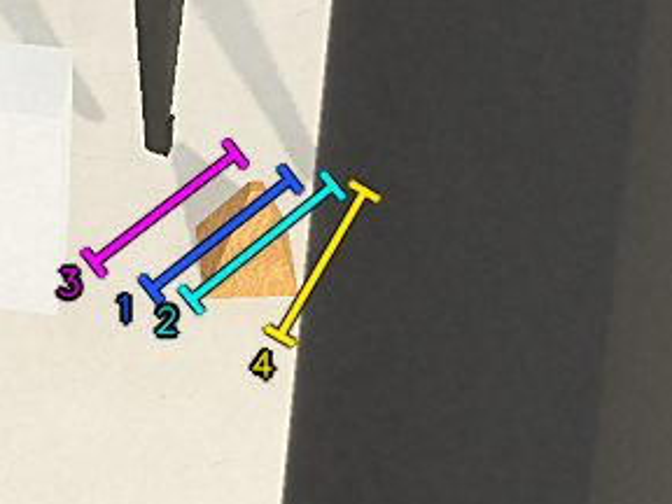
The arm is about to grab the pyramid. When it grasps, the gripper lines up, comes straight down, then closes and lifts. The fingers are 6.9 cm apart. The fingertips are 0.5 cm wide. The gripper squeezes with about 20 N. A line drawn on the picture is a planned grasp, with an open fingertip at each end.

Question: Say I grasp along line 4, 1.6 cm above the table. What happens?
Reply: The fingers miss it, and close on air.
